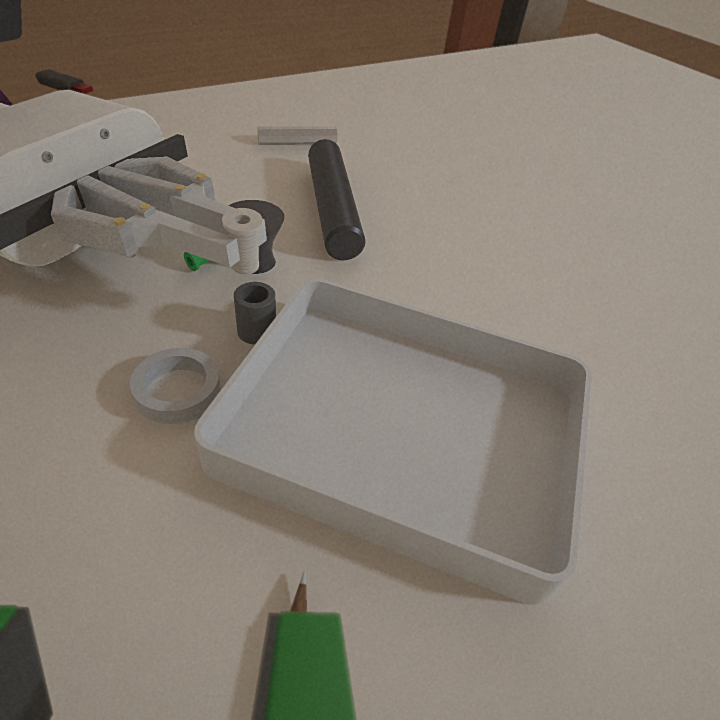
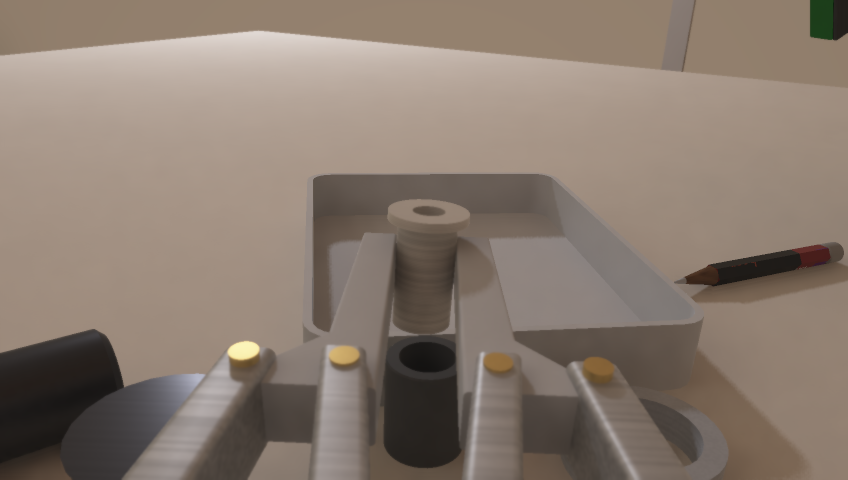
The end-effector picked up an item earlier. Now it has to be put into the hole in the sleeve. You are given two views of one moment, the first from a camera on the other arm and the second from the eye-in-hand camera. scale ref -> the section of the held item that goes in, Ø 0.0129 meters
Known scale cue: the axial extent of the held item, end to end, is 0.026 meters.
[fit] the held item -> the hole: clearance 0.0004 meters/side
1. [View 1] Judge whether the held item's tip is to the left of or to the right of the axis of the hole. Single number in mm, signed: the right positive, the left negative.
-3.5
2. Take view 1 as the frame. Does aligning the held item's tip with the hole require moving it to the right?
yes
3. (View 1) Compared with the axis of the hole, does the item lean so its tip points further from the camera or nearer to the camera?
further
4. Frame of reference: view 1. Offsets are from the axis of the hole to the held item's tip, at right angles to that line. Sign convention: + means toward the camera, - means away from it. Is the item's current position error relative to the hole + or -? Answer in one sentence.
The error is -.
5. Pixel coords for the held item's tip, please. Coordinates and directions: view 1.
[245, 265]
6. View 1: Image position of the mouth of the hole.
[254, 294]
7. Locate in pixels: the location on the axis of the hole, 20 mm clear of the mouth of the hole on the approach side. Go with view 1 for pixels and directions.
[252, 260]
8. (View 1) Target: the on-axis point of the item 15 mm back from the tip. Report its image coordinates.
[243, 239]
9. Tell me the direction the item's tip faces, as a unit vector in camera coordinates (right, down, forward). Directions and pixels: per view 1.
[-0.11, 0.65, 0.75]
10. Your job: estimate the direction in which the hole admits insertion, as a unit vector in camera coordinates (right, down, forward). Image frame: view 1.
[-0.09, 0.68, 0.73]
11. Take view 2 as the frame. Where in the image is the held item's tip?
[420, 321]
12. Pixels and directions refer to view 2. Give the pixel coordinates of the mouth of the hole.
[427, 356]
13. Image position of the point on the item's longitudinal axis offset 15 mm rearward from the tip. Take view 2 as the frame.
[425, 258]
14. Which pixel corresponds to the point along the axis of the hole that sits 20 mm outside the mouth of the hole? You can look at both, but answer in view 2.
[431, 281]
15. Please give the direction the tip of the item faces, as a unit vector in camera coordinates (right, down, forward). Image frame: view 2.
[-0.07, 0.94, 0.33]
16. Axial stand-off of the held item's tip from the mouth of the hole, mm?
13.0 mm
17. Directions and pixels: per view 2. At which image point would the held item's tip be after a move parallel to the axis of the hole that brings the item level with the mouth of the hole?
[418, 370]
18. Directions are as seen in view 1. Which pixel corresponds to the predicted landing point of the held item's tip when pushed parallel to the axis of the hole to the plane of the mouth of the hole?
[246, 287]
